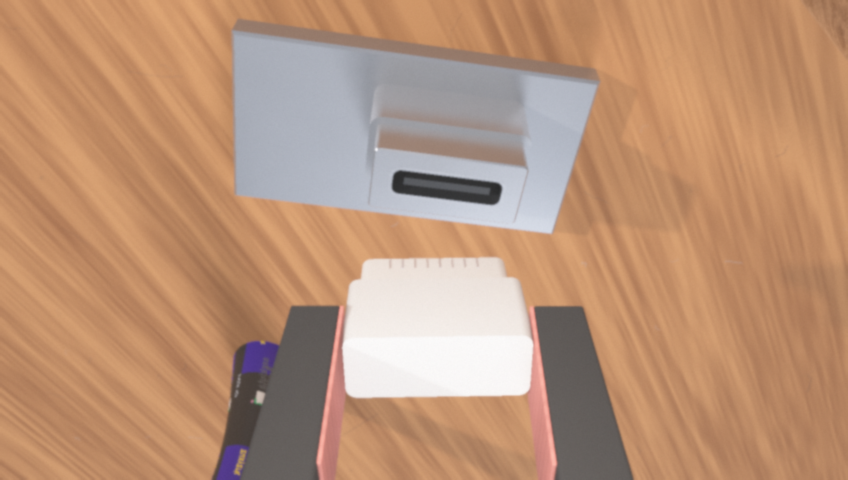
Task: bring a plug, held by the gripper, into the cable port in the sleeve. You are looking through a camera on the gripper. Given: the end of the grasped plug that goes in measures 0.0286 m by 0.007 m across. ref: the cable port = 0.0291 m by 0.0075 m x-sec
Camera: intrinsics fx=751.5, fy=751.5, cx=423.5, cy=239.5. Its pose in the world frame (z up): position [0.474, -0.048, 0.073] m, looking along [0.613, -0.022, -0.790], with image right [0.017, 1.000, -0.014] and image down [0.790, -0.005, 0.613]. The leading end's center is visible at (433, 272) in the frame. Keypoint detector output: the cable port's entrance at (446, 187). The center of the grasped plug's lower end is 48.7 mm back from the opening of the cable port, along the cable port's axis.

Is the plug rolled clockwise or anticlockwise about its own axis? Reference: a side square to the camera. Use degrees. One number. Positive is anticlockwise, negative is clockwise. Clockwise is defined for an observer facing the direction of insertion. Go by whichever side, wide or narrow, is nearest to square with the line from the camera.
-2
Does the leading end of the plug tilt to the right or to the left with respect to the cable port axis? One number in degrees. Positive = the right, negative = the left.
-2
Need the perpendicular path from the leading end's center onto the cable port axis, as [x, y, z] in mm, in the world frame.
[12.1, 3.2, 0.0]
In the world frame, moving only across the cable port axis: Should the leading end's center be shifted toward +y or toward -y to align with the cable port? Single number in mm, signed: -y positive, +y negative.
-3.2
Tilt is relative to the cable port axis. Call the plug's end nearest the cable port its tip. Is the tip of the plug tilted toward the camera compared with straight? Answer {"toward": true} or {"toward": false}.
{"toward": false}
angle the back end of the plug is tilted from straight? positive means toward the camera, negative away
+9°
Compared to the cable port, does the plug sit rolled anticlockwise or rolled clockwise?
Anticlockwise
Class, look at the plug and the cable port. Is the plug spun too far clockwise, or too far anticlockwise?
anticlockwise
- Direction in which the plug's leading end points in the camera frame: [-0.01, -0.48, 0.88]
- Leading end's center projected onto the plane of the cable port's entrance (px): (434, 148)
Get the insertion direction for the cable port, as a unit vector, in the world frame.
[0.00, 0.00, -1.00]
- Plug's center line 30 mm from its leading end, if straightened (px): (432, 386)
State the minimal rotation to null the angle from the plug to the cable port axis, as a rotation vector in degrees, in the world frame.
[2, 9, 0]
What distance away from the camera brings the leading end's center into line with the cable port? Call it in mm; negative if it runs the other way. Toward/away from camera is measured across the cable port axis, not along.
12.1
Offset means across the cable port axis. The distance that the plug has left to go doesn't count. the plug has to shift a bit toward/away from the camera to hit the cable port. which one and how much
away, 12.1 mm
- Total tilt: 10 degrees
